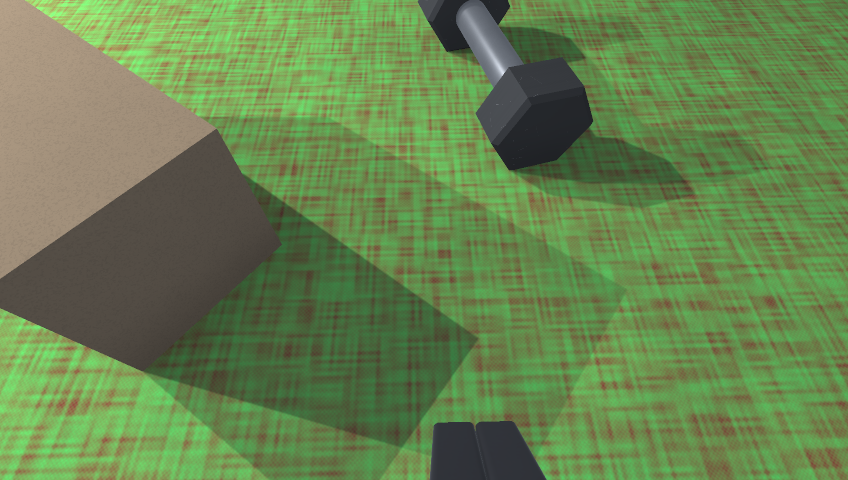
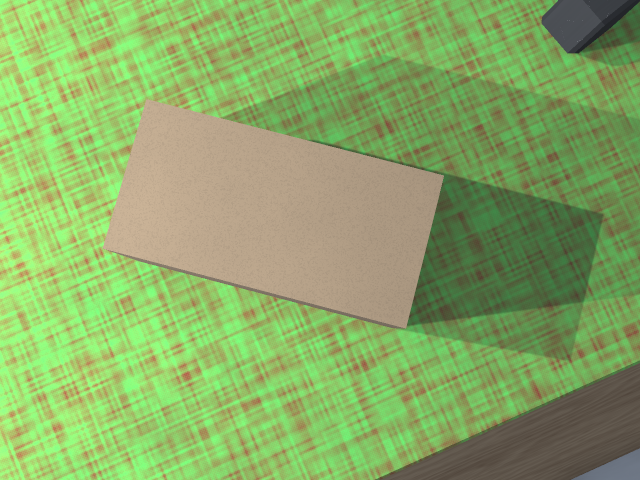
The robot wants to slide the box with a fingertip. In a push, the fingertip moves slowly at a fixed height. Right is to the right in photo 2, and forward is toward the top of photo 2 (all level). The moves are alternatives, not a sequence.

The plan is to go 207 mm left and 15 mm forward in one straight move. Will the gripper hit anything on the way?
No

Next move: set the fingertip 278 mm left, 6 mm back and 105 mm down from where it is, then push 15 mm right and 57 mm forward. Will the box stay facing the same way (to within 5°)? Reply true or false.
false

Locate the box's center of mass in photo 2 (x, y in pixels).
(278, 222)

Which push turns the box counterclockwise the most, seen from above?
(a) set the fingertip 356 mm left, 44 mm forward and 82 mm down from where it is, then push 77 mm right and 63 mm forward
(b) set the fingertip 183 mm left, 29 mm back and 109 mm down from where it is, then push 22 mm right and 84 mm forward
(b)

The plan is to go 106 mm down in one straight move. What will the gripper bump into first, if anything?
Nothing

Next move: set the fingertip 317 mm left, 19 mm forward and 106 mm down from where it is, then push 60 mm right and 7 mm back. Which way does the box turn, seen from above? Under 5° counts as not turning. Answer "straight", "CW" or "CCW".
straight

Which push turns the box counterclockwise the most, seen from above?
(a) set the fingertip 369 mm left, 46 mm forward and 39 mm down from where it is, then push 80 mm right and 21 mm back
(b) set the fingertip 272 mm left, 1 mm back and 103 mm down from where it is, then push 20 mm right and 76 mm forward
(a)

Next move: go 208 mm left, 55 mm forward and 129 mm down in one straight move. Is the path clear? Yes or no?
No

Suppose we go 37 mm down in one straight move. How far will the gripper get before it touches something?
All the way
